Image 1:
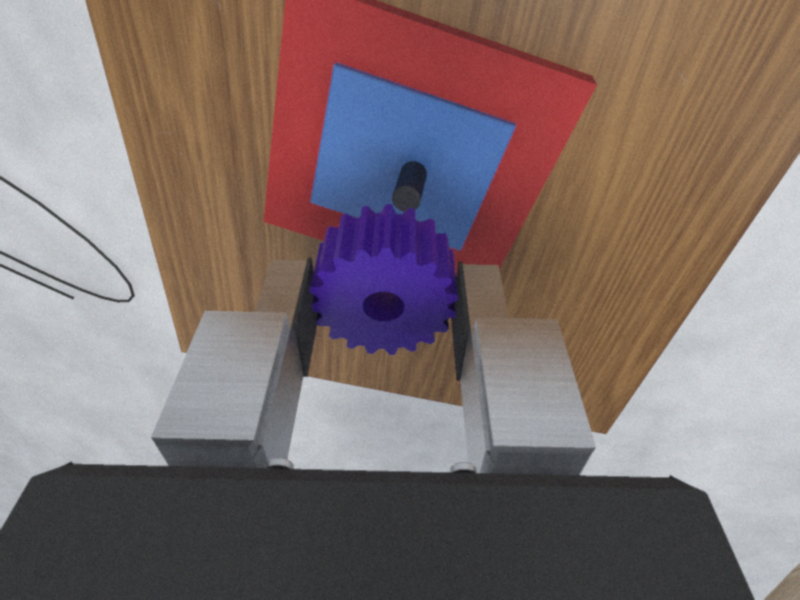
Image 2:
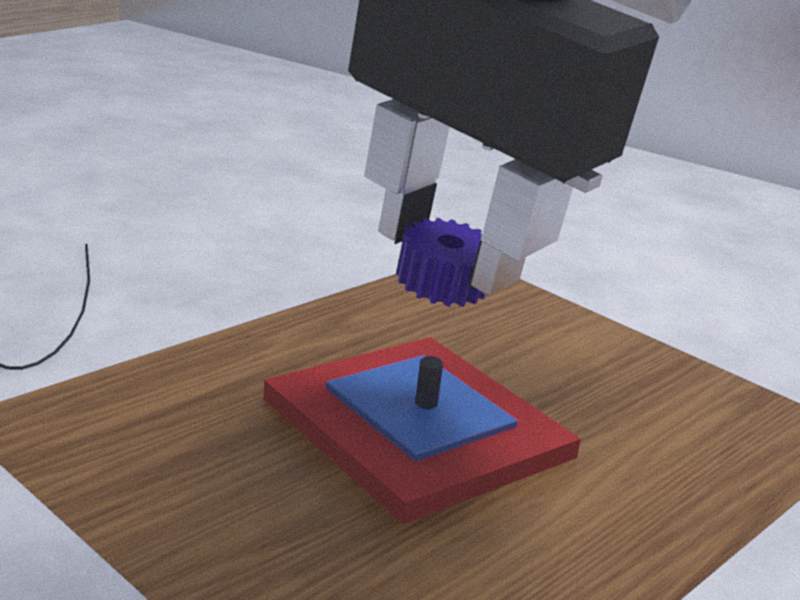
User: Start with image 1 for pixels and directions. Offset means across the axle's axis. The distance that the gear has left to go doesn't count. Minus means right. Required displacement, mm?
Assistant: -0.7 mm
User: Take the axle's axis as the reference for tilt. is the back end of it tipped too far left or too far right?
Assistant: right
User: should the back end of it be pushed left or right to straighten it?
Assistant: left
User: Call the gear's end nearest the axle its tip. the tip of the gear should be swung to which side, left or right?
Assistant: right
